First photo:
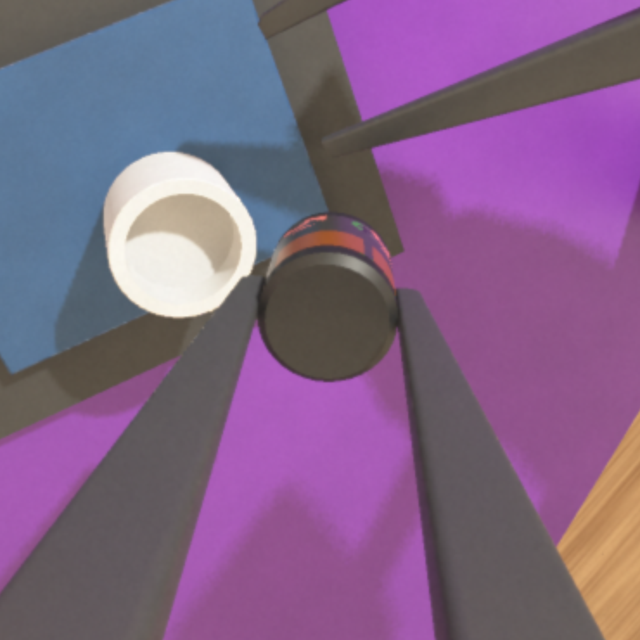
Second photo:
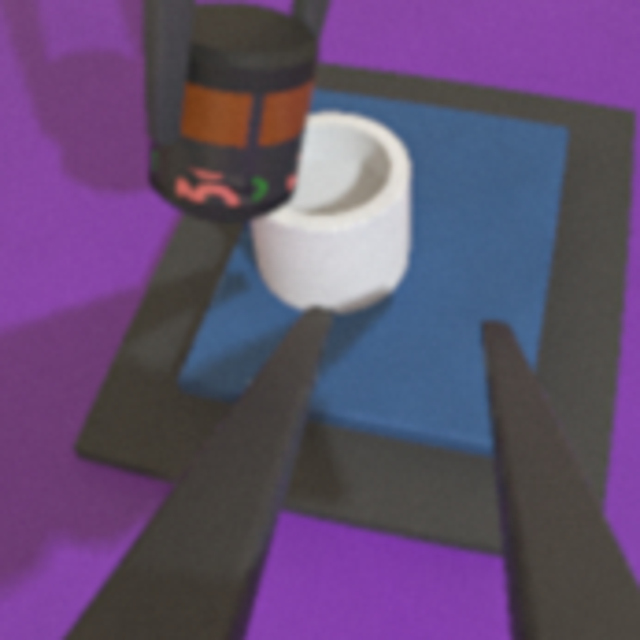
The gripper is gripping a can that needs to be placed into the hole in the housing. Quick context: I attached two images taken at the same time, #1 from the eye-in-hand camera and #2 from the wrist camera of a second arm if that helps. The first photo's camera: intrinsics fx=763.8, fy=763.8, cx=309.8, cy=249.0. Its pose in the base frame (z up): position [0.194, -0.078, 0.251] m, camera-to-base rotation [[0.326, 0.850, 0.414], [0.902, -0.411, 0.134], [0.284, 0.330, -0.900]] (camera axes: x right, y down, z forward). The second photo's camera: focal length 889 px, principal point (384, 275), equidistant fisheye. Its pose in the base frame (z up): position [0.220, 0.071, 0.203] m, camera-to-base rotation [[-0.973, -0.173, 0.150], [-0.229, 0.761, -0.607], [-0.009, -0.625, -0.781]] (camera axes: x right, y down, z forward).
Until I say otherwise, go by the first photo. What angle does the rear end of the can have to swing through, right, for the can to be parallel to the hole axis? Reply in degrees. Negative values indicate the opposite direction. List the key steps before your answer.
Leading end at (331, 266)
30 mm back along its center line: (327, 311)
If it were straight, that would be at (371, 312)
The difference has a component of 41.7 px left
At about 4.14 px/mm, that's 41.7 / 4.14 = 10.1 mm
Its rear end leans asin(10.1 / 30) = 20° that way, so its leading end points right
Final answer: +20

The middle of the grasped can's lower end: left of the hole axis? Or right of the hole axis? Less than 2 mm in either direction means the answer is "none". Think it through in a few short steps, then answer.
Leading end at (331, 266), hole at (184, 250)
Gap along the axis ≈ 24.4 mm
Pushed straight in, it lands at (306, 237)
Its miss has a component of 122.3 px right
Scale that way ≈ 3.41 px/mm
Offset = 122.3 / 3.41 = 35.9 mm
Final answer: right
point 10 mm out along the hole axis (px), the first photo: (189, 262)
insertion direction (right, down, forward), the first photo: [-0.28, -0.33, 0.90]
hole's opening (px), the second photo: (326, 167)
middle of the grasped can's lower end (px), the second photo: (221, 186)
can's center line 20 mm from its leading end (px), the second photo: (231, 100)
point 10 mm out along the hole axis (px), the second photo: (323, 138)
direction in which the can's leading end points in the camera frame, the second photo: [-0.19, 0.80, 0.57]
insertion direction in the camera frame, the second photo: [0.01, 0.62, 0.78]
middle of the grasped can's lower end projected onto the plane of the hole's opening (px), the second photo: (236, 260)
